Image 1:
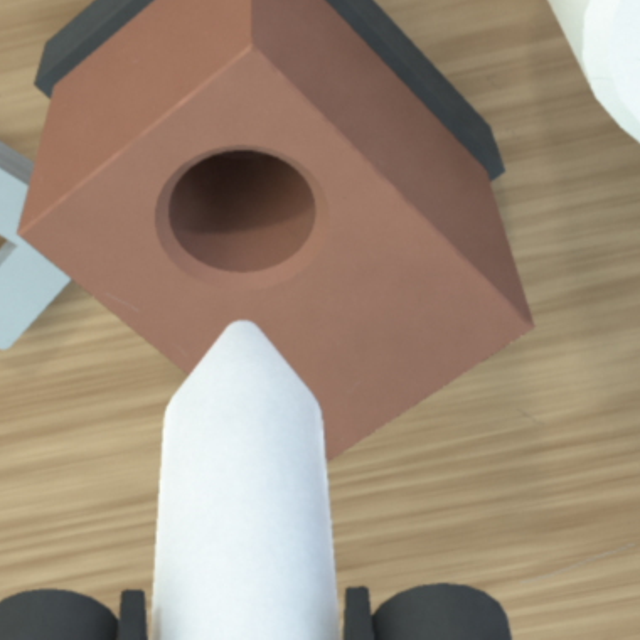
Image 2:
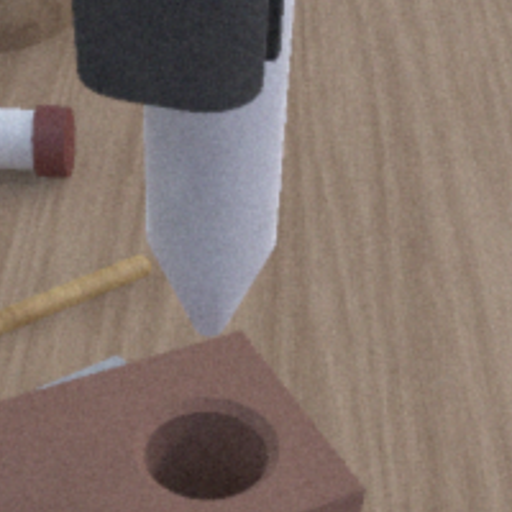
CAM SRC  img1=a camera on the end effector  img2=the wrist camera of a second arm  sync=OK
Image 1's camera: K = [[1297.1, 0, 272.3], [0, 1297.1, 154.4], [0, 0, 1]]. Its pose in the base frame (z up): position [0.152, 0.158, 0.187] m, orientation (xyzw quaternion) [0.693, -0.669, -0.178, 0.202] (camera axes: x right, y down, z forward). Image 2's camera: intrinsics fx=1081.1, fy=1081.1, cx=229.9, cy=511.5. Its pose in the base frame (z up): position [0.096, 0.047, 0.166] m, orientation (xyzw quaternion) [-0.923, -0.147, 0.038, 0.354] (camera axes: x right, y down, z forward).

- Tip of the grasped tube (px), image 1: [242, 334]
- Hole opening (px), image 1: [242, 220]
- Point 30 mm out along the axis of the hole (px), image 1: [243, 382]
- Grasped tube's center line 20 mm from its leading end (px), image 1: [243, 467]
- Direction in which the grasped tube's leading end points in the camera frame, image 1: [-0.03, -0.52, 0.85]
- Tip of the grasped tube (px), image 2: [209, 326]
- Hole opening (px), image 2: [206, 446]
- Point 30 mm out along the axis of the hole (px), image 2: [210, 278]
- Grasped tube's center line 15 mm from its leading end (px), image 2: [211, 229]
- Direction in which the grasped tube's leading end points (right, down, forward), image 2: [-0.03, 0.66, 0.75]
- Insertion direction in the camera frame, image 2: [-0.03, 0.66, 0.75]
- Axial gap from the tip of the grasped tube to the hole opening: 22.3 mm
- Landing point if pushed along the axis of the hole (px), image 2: [206, 446]
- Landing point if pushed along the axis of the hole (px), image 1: [241, 220]
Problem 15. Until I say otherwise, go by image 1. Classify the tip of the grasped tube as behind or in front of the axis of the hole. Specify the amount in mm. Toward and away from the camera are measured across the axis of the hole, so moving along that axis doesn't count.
0.0 mm
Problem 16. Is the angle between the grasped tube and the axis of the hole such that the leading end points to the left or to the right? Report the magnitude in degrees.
0°
